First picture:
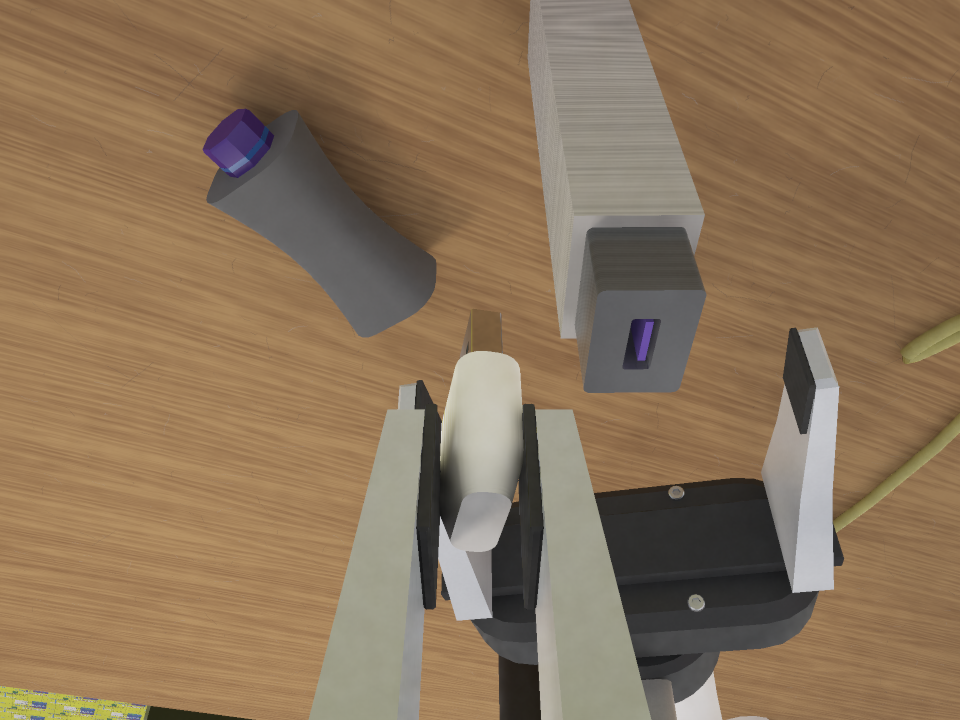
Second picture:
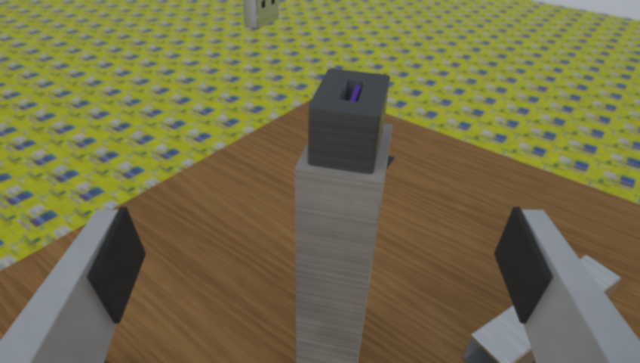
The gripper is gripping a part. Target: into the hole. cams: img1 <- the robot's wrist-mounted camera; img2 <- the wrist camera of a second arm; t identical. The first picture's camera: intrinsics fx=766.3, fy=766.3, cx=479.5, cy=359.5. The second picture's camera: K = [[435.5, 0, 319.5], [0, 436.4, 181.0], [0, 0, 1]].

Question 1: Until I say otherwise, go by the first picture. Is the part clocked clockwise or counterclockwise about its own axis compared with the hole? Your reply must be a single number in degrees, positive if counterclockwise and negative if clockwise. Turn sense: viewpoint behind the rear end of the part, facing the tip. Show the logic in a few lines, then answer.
Across its tip, its midline runs from (464, 337) to (493, 341)
Matched to the hole, that would run from (463, 339) to (493, 339)
So it's rolled about 11° clockwise
So: -11

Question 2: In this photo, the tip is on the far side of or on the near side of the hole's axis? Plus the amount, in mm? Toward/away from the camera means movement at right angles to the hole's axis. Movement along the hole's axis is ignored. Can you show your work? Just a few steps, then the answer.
The first picture: tip at (478, 339), hole at (641, 345)
The second picture: tip at (261, 23), hole at (351, 90)
Let g be the gap along the axis, d the offset away from the first picture's camera, and s the offset to the right in the first picture
s ≈ -25.8 mm
In the first picture it looks -5.9 mm out along the axis: 0.73 g + 0.68 d + 0.09 s = -5.9
In the second picture it looks 16.6 mm out along the axis: 0.91 g - 0.42 d + 0.02 s = 16.6
Solving: g = 11.0 mm, d = -17.0 mm
So: near side, 17.0 mm

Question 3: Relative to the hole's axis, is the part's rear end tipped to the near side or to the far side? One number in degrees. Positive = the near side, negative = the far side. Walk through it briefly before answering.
If it were straight, the part would be seen about 45° from end-on
It's seen about 42° from end-on
Its rear end leans 45 - 42 = 3° to the near side, so its tip points to the far side
So: 3

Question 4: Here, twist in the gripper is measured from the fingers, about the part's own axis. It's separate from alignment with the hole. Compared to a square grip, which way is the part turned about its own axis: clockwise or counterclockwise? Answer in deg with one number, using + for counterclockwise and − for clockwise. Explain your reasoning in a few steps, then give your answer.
Across its tip, its midline runs from (464, 337) to (493, 341)
Square in the fingers, that would run from (463, 339) to (493, 339)
So it's rolled about 11° clockwise
So: -11

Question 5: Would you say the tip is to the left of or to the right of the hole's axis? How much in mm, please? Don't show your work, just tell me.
left, 25.8 mm

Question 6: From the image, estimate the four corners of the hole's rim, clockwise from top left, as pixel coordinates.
(631, 319), (661, 318), (649, 369), (621, 369)

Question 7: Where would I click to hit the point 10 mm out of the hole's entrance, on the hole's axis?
(650, 388)

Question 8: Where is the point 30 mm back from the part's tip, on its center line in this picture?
(479, 503)

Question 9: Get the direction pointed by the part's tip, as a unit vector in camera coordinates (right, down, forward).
[-0.01, -0.69, 0.72]

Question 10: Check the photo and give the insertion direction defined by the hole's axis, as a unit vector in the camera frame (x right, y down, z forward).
[-0.01, -0.73, 0.68]

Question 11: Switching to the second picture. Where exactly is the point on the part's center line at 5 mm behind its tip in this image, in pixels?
(261, 4)

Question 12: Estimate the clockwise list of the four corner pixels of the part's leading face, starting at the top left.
(243, 26), (265, 17), (279, 19), (257, 29)

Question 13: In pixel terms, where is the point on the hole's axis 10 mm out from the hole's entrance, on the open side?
(354, 52)

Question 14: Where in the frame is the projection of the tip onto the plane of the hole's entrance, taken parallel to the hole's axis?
(263, 60)

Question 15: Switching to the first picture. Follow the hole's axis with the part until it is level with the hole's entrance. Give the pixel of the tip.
(478, 291)

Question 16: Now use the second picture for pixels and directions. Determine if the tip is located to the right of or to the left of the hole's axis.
left

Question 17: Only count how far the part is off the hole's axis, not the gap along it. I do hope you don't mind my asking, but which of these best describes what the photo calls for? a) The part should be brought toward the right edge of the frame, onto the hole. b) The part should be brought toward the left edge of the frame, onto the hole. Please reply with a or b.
a
